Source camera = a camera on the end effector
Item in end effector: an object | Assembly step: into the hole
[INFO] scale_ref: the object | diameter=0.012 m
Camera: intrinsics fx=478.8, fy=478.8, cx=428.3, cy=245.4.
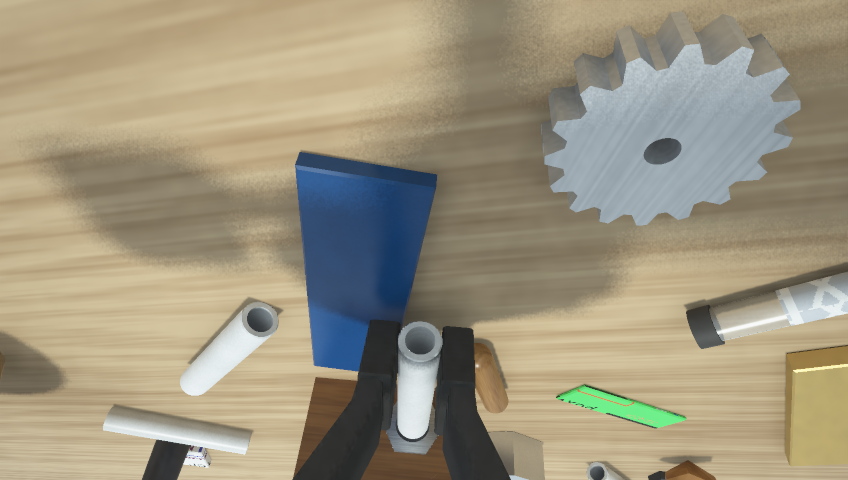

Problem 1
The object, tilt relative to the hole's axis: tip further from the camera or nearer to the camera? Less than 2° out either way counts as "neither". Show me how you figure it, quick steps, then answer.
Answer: If it were straight, the object would be seen about 17° from end-on
It's seen about 17° from end-on
Its tail end leans 17 - 17 = 0°
Final answer: neither

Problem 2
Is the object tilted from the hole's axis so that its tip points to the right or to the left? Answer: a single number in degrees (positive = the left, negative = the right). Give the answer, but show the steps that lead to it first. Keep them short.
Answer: Tip at (413,422)
50 mm back along its center line: (417,372)
If it were straight, that would be at (417,372)
The difference has a component of 0.2 px to the left
At about 3.28 px/mm, that's 0.2 / 3.28 = 0.1 mm
Its tail end leans asin(0.1 / 50) = 0° that way
Final answer: 0
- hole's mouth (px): (412,424)
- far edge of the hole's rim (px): (414,407)
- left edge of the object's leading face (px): (397,421)
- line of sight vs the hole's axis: 17°
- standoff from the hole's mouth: 3.0 mm
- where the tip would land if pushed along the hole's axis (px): (412,425)
